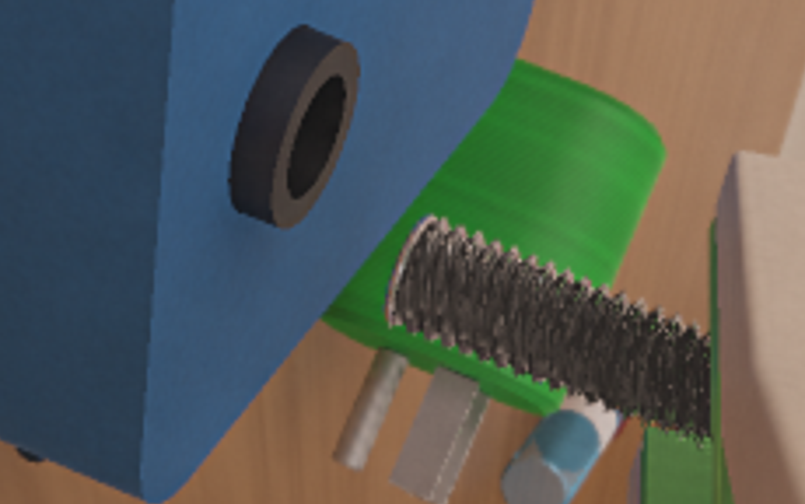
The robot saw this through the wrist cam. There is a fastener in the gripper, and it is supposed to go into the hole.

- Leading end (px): (407, 268)
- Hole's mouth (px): (316, 137)
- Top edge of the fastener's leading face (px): (428, 213)
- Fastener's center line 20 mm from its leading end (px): (688, 381)
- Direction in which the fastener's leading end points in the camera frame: [-0.92, -0.38, 0.11]
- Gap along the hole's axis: 0.0072 m
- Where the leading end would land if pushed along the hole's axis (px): (309, 228)
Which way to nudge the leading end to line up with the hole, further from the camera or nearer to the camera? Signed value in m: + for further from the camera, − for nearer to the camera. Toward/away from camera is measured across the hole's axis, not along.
-0.0055
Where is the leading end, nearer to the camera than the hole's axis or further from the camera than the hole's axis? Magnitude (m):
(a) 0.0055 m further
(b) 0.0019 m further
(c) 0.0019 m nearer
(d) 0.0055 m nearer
a
